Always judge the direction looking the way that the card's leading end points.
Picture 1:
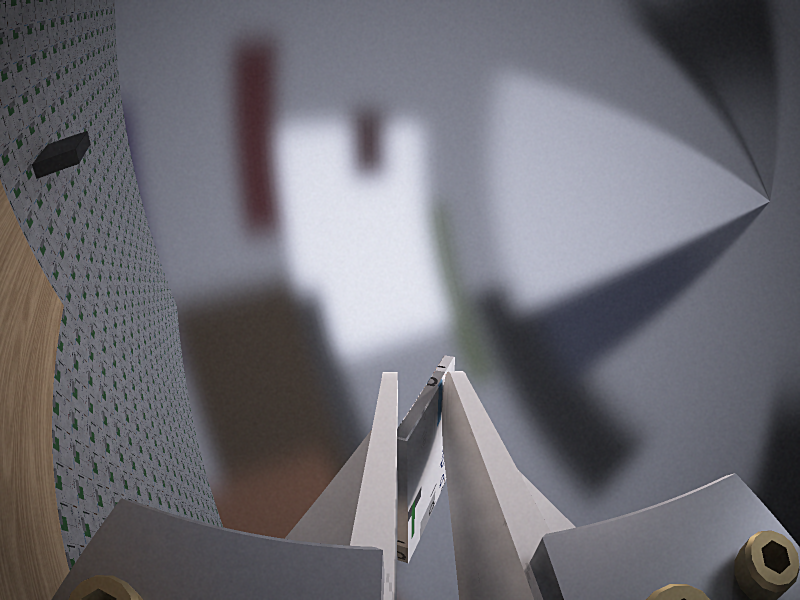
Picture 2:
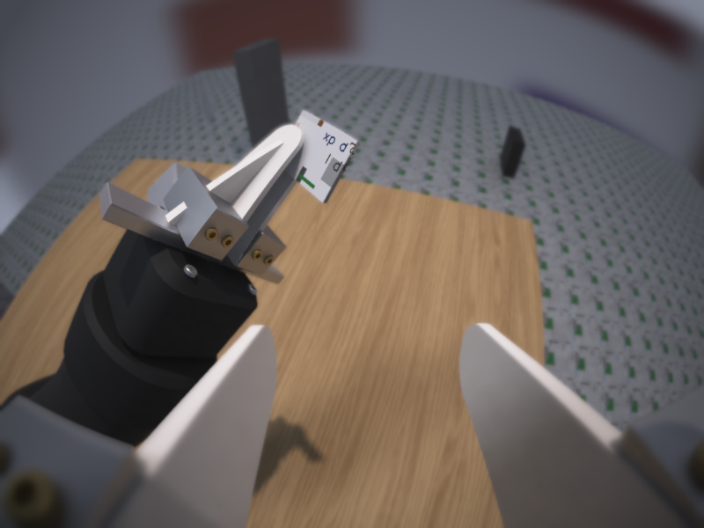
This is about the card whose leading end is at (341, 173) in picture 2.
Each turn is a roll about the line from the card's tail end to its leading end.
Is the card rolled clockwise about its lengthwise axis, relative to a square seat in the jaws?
Yes

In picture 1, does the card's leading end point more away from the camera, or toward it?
Away

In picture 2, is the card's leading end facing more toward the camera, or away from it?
Toward

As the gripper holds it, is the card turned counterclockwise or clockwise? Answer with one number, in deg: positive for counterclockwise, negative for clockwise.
-22
